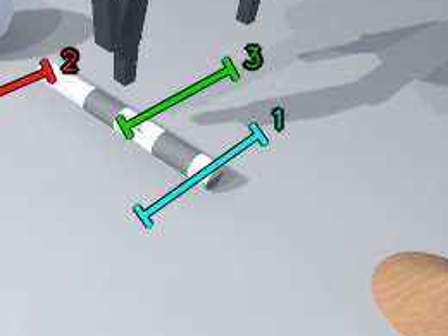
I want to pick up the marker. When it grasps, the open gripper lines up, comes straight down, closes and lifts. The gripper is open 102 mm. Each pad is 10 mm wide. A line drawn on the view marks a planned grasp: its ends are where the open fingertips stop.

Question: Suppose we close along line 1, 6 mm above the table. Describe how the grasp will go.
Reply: It's held firmly, and lifts cleanly.
